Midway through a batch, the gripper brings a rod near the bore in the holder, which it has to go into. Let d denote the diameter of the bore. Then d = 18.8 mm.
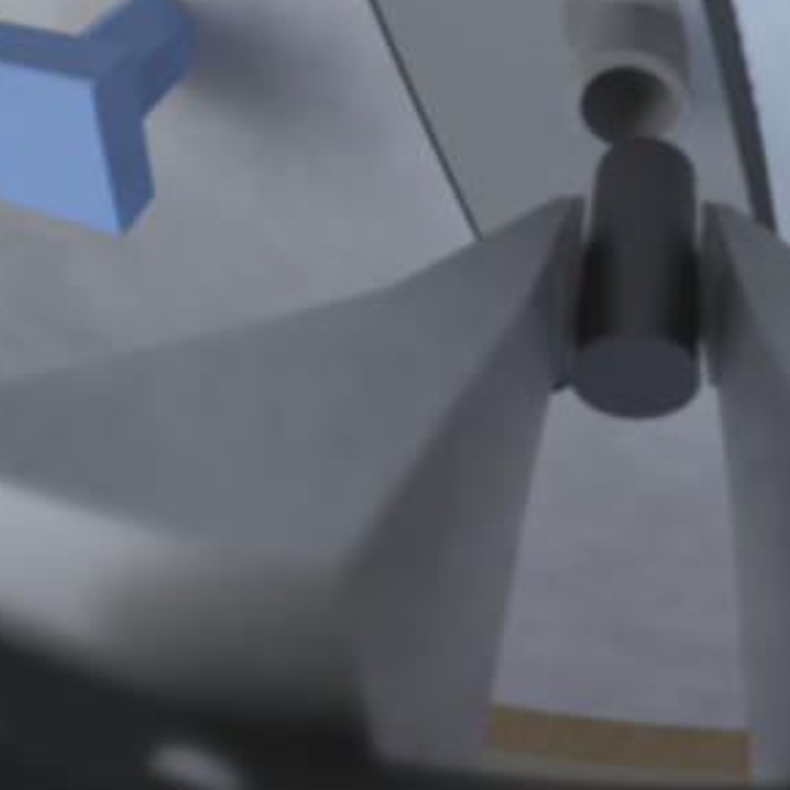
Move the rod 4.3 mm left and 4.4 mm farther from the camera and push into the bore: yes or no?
No. That move goes the wrong way. Shift the rod 4.3 mm left and 4.4 mm closer to the camera. Then slide it straight in.
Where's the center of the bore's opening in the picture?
[627, 108]
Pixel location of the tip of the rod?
[645, 179]
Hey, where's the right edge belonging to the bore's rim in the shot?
[674, 111]
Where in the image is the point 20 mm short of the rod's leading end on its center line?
[641, 250]
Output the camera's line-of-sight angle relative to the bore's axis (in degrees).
31
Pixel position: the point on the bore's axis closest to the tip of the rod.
[622, 157]
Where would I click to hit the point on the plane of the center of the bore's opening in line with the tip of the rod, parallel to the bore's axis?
[647, 128]
